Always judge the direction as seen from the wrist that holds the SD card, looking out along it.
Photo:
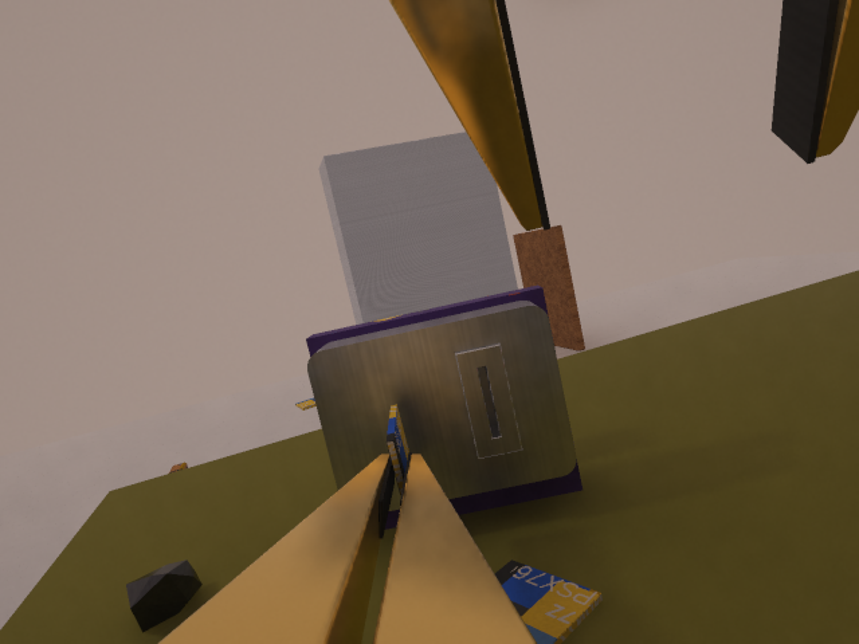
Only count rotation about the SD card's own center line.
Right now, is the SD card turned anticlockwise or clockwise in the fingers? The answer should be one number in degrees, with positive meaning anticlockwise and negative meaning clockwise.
13
